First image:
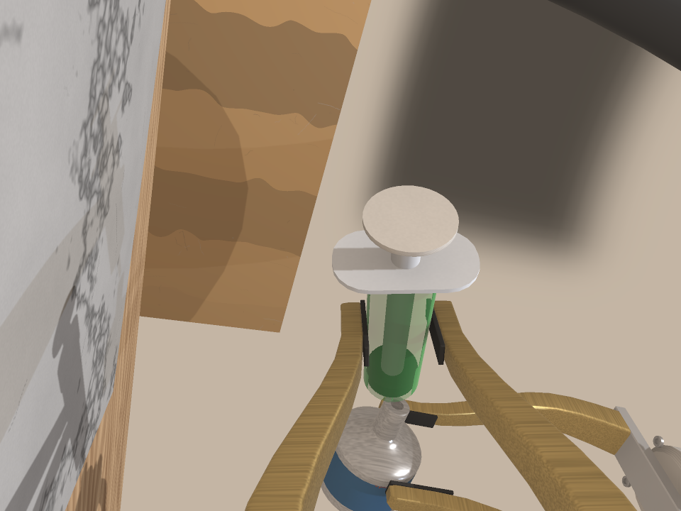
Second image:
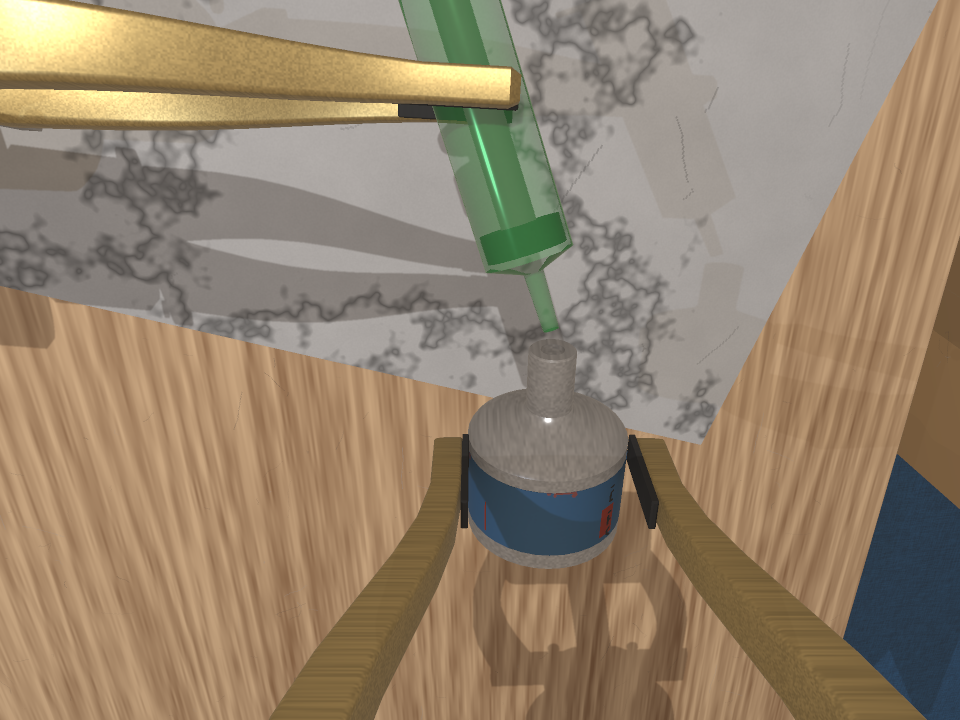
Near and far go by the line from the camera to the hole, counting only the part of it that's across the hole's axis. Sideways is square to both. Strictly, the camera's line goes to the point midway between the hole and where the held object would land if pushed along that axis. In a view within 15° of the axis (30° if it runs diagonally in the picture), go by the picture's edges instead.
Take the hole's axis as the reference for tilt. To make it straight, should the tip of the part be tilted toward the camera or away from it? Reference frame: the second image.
The tip should be tilted 16° away from the camera.

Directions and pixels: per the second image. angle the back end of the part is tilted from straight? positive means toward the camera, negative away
-16°

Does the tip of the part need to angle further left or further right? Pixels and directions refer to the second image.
Further left

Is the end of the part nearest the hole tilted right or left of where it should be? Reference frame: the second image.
right

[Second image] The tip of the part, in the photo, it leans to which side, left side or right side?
right

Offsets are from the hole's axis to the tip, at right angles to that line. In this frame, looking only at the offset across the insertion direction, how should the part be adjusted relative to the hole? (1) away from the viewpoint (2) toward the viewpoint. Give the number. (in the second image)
2

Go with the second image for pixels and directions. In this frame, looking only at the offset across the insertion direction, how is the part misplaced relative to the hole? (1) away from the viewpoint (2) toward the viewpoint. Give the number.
1

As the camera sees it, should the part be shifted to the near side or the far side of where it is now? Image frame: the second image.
the near side

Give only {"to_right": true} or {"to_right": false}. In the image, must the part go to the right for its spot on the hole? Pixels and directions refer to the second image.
{"to_right": true}
